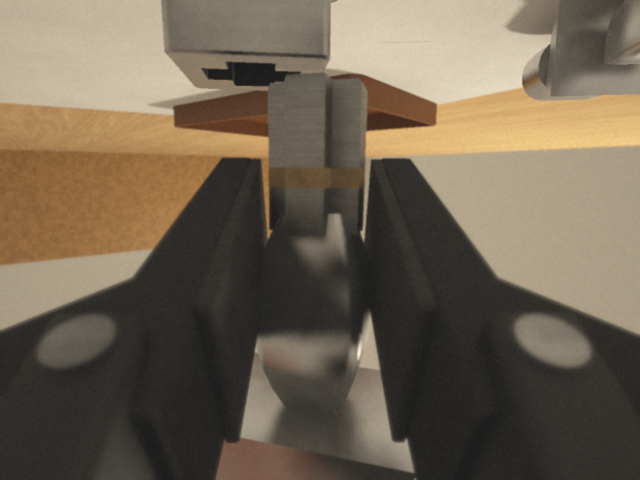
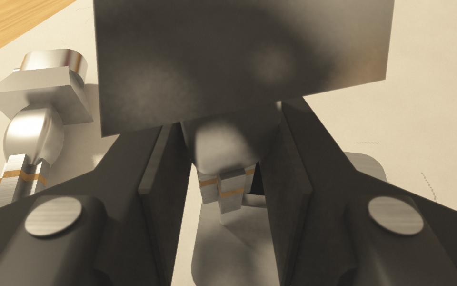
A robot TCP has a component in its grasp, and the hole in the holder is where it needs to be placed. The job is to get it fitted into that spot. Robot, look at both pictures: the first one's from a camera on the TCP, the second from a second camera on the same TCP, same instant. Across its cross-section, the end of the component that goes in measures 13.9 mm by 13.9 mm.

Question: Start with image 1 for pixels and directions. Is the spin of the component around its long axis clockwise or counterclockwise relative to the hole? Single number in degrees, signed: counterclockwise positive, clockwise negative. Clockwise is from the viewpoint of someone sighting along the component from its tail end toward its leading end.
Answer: 22
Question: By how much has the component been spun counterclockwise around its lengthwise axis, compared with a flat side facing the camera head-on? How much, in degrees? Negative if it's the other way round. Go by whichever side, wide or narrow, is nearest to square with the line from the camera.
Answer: 15
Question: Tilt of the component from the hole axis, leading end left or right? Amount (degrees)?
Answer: right, 1°
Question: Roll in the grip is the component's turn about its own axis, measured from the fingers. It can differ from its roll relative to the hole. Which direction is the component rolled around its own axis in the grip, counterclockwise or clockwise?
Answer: counterclockwise
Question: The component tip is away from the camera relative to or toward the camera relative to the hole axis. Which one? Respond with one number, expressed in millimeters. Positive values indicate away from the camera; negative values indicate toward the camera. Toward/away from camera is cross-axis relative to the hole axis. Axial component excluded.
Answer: -8.4
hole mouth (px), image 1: (252, 75)
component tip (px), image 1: (318, 85)
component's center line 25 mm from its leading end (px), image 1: (316, 249)
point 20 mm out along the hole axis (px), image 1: (256, 196)
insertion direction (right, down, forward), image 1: [0.00, -0.99, -0.17]
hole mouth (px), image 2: (258, 172)
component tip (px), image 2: (224, 190)
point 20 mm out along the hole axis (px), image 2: (266, 135)
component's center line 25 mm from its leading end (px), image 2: (225, 143)
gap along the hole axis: 3.1 mm
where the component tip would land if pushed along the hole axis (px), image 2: (224, 194)
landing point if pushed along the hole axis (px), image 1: (318, 63)
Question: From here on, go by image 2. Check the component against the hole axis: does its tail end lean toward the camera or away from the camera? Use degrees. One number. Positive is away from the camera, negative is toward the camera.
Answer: 0
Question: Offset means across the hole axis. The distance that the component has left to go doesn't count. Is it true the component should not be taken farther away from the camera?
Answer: No
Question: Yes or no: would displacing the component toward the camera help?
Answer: No
